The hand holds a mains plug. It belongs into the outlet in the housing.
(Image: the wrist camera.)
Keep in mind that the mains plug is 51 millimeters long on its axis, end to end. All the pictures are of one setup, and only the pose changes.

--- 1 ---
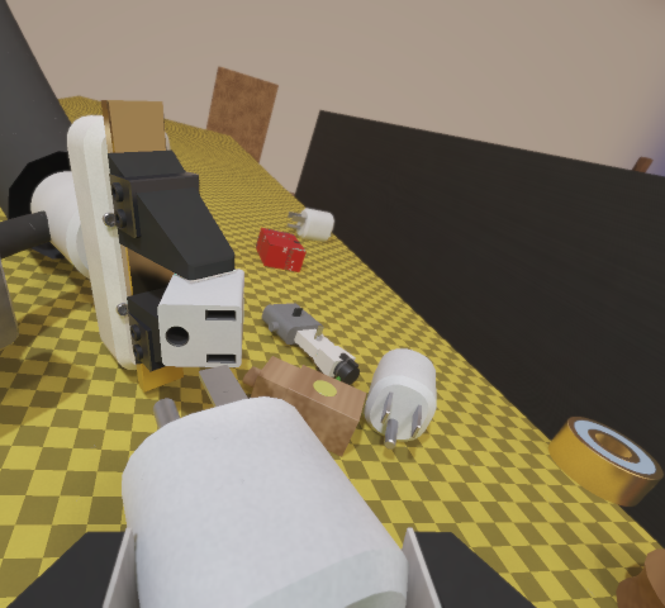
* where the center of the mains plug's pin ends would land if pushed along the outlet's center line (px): (201, 351)
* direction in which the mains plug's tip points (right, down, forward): [-0.40, -0.43, 0.81]

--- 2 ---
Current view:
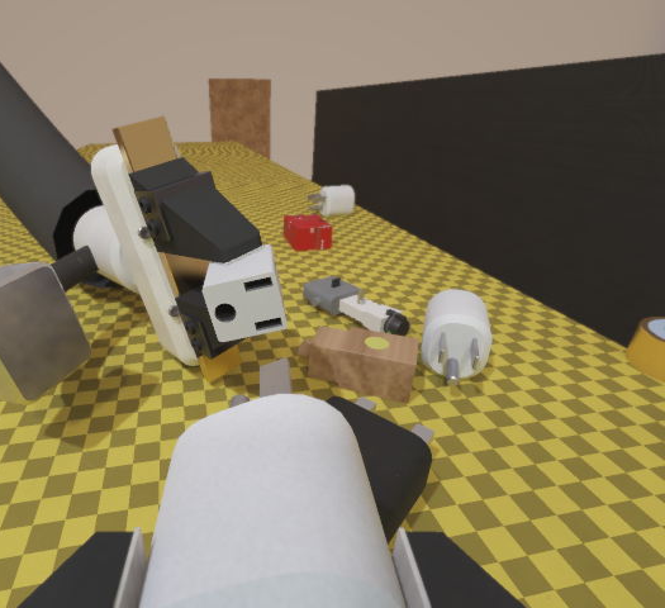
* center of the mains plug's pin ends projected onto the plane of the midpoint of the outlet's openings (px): (261, 329)
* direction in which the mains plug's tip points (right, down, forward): [-0.01, -0.45, 0.90]

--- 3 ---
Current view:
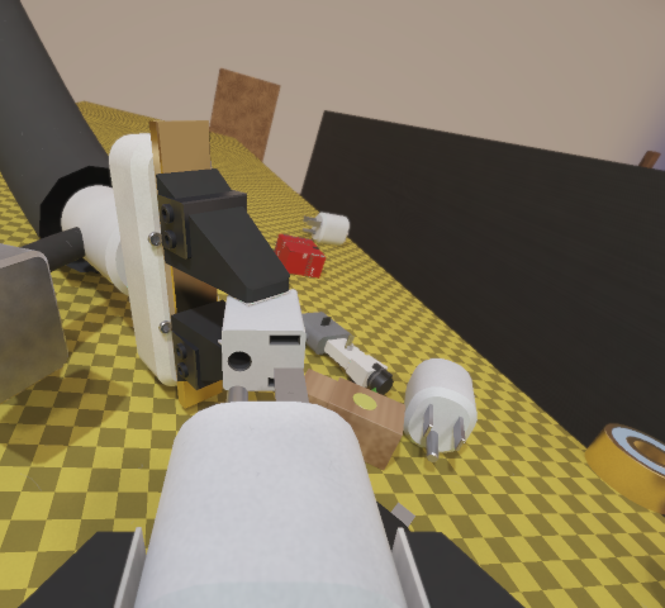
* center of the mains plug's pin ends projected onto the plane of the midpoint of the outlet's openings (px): (263, 361)
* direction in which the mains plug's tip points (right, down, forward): [-0.01, -0.45, 0.90]

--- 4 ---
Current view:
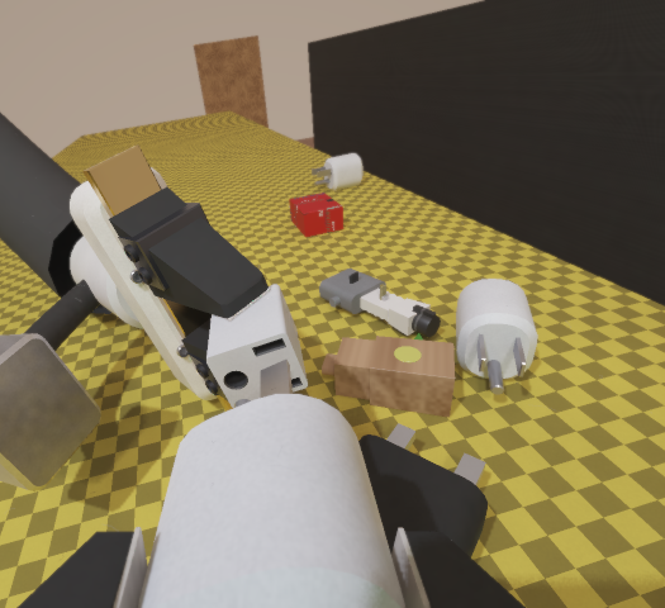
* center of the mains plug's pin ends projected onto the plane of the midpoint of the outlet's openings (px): (265, 370)
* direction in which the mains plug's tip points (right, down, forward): [0.01, -0.42, 0.91]

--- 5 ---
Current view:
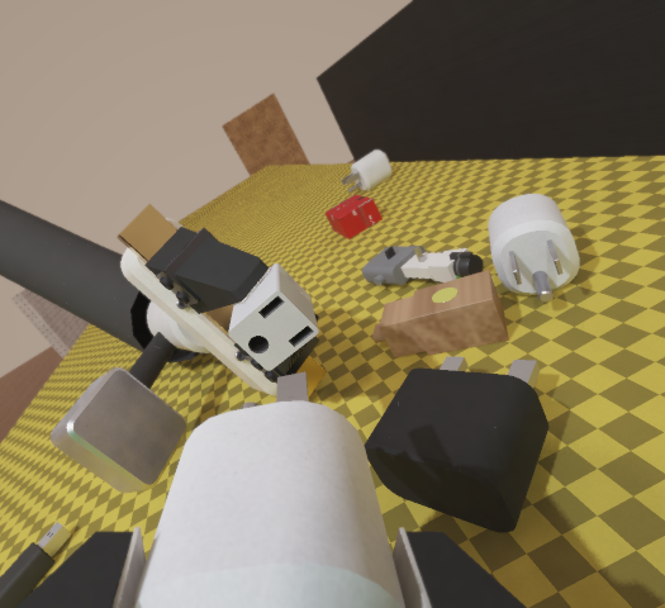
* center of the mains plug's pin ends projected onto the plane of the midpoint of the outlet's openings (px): (275, 339)
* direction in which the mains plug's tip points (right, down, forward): [0.06, -0.37, 0.93]

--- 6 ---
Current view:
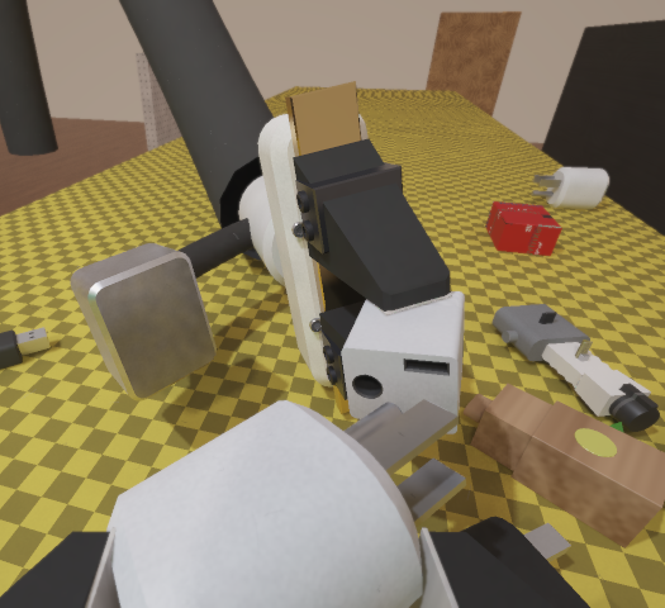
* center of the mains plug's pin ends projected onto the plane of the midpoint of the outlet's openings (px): (426, 400)
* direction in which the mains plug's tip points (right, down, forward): [0.84, -0.40, 0.36]

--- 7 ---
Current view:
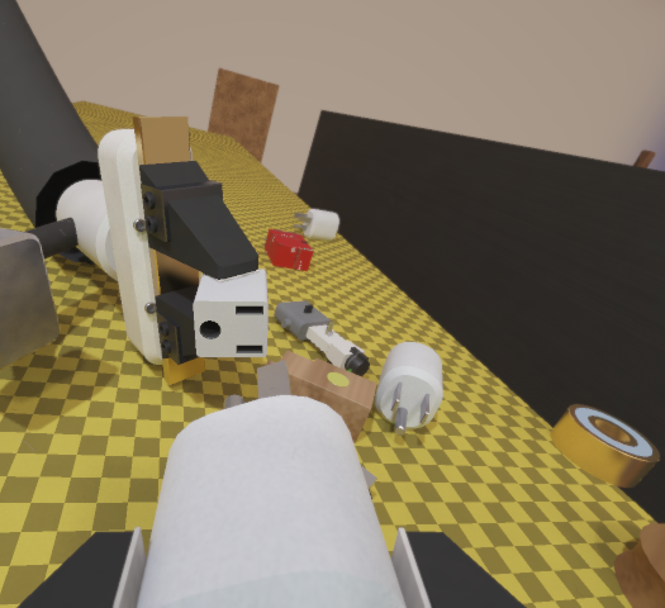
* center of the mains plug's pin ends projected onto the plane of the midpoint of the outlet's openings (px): (258, 333)
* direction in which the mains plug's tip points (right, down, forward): [-0.03, -0.44, 0.90]

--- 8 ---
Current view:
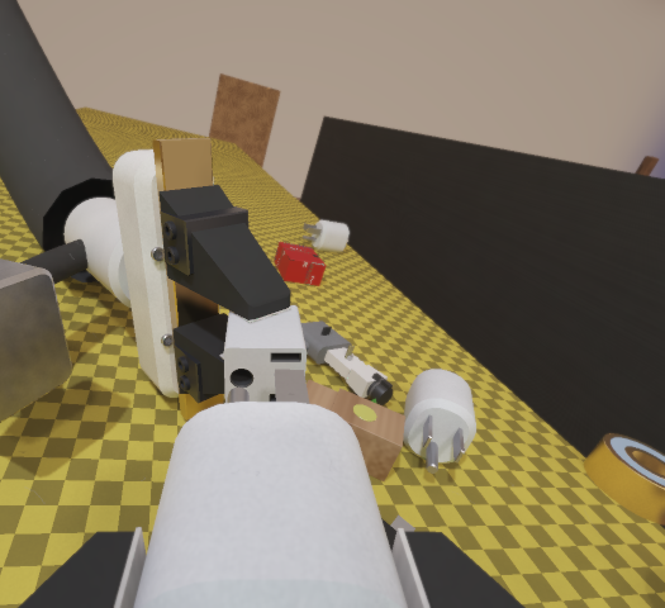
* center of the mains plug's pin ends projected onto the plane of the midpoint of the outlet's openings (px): (264, 364)
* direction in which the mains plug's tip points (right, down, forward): [0.00, -0.43, 0.90]
